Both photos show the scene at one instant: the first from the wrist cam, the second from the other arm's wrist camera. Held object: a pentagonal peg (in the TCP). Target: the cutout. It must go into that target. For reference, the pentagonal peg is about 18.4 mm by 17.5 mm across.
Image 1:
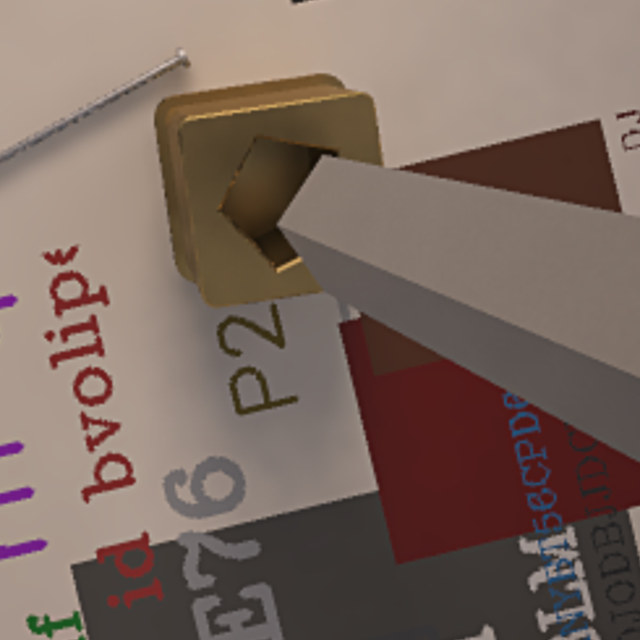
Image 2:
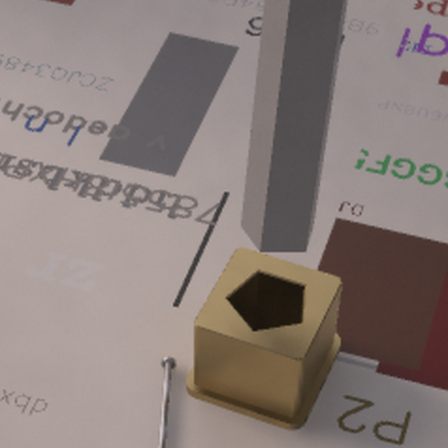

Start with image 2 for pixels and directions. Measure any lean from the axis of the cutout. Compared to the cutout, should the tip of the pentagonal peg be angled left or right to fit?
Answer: Right.
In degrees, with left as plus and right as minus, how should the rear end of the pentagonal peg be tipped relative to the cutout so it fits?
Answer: +2°
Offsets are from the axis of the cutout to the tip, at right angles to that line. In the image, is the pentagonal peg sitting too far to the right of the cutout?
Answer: Yes
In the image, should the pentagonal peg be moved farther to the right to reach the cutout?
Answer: No
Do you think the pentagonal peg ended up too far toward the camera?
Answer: No
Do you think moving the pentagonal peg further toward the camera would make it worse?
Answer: No
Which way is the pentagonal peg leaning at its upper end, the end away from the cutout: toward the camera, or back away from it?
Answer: Back away from it
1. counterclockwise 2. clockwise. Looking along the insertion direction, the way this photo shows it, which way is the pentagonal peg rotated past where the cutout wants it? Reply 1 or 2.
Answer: 2
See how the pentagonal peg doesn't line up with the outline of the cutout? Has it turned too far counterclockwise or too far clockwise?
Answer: clockwise
